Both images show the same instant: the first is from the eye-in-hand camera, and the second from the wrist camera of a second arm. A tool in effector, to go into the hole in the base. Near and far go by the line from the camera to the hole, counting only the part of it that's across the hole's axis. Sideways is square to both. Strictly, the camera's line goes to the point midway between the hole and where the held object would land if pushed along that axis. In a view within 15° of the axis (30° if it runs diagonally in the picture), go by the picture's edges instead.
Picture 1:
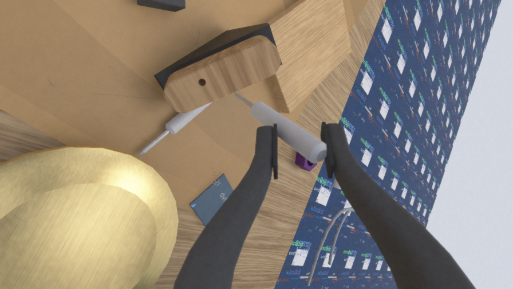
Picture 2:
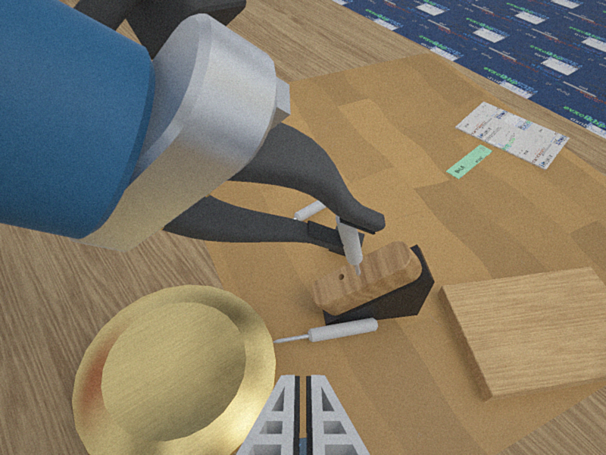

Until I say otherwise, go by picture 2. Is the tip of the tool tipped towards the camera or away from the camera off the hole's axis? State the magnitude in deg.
18 degrees away

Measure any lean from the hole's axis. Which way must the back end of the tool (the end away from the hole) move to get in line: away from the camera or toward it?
Away from the camera

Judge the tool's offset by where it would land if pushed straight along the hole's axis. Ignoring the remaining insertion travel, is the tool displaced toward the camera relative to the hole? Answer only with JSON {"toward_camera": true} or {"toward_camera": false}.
{"toward_camera": true}

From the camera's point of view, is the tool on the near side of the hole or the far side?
The near side.

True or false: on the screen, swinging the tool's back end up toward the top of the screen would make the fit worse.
True

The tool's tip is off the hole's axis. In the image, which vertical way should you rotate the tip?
Up
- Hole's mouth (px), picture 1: [202, 82]
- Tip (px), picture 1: [233, 92]
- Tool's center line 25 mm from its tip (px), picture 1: [254, 107]
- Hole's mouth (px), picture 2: [341, 276]
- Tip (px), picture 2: [359, 275]
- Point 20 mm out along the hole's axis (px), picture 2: [326, 265]
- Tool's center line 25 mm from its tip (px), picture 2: [355, 259]
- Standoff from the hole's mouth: 8.7 mm
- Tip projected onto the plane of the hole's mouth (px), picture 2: [364, 281]
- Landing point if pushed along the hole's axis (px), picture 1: [232, 87]
